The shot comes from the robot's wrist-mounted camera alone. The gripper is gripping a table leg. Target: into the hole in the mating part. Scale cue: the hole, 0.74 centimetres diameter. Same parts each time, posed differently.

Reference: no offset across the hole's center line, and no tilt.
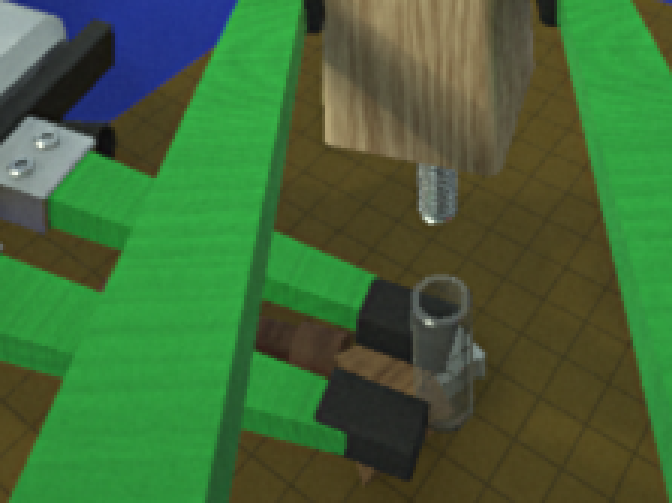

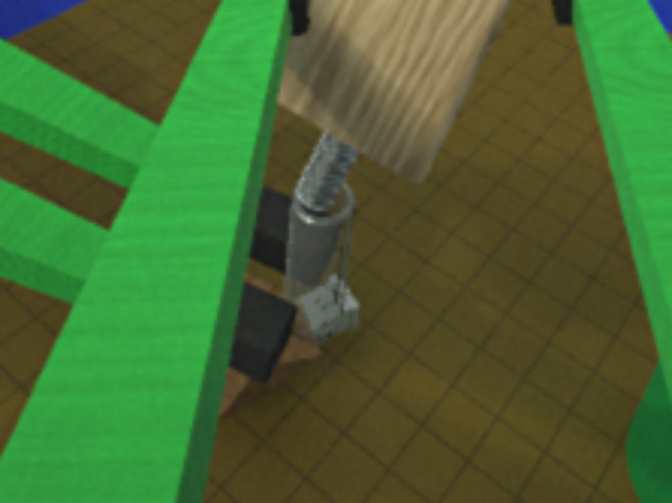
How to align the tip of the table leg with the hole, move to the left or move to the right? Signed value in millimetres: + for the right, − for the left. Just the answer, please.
2
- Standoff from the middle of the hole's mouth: 3 mm

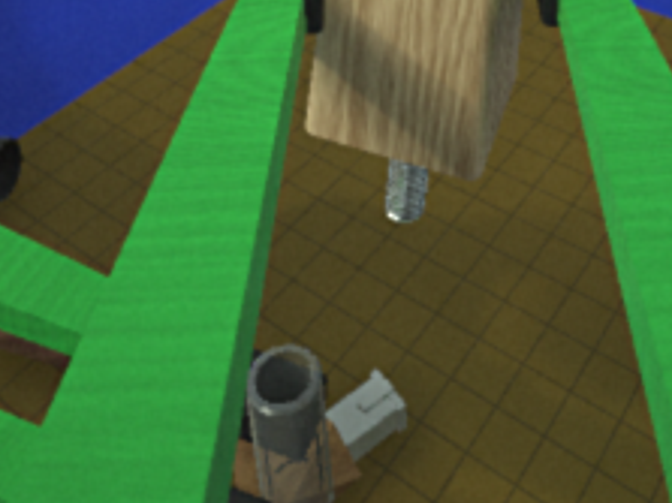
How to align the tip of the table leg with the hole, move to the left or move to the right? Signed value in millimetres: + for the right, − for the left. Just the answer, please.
-19
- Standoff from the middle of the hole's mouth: 2 mm

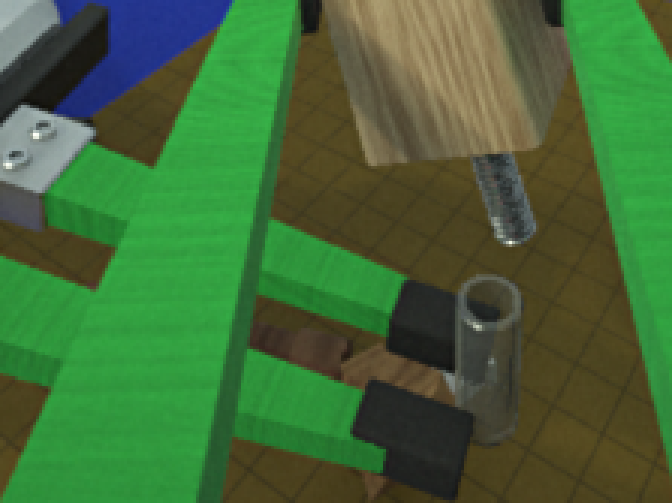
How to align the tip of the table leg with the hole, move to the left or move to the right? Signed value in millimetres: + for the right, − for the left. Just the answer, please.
-4
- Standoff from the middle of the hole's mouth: 12 mm

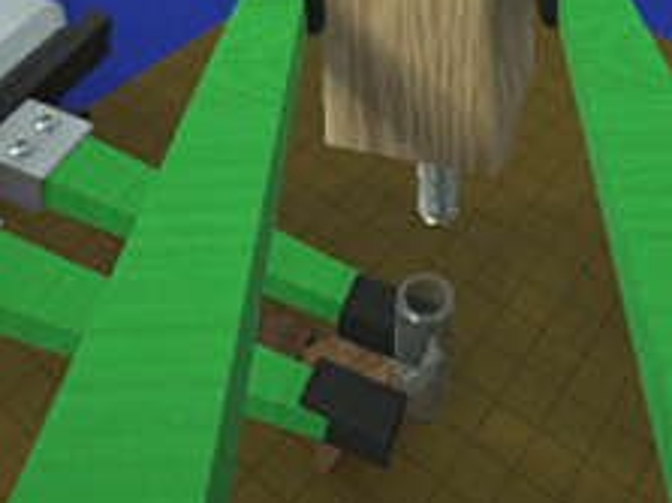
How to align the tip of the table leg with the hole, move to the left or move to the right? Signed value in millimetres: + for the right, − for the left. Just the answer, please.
-1
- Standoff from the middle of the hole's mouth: 26 mm

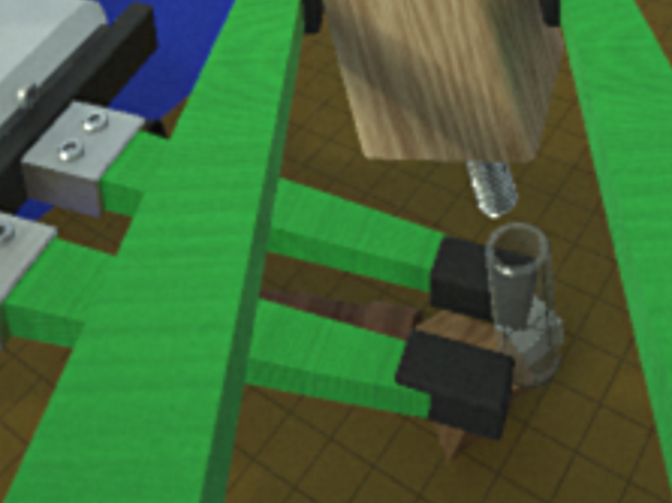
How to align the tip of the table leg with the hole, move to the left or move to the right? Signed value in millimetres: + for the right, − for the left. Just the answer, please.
2
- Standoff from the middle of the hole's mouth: 6 mm

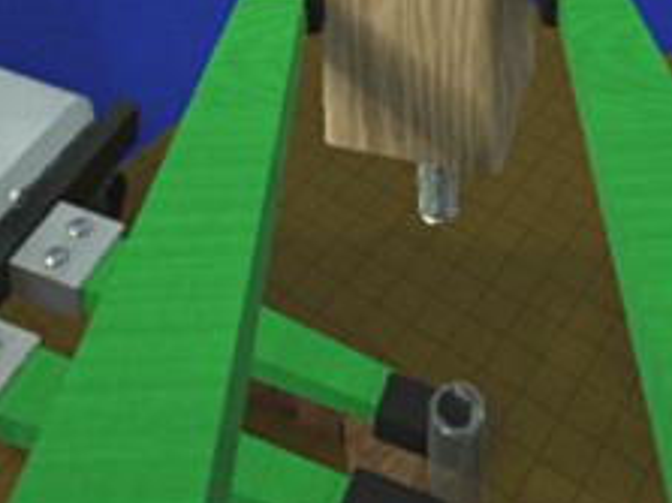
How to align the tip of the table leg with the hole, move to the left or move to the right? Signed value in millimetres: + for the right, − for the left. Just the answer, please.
3
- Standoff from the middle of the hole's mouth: 45 mm

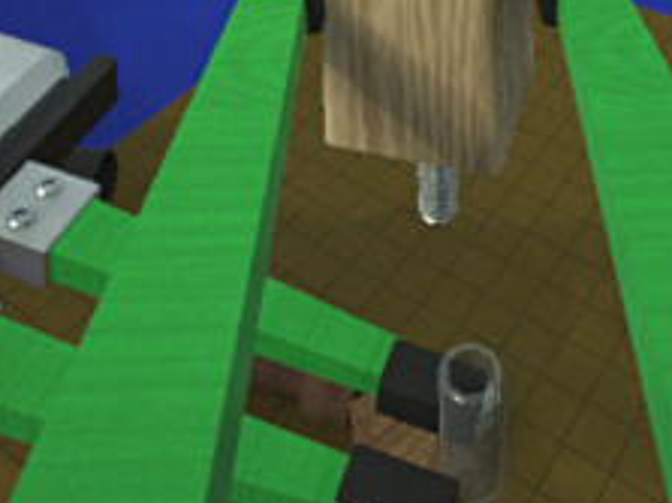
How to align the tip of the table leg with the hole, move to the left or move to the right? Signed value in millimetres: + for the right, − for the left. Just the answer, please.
4
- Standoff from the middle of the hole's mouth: 20 mm
